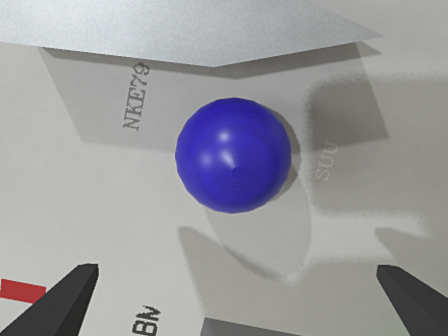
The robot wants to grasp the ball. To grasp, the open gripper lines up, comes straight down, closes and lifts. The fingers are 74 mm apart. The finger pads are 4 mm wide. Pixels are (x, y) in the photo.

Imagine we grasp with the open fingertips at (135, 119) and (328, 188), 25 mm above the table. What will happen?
It's held firmly, and lifts cleanly.
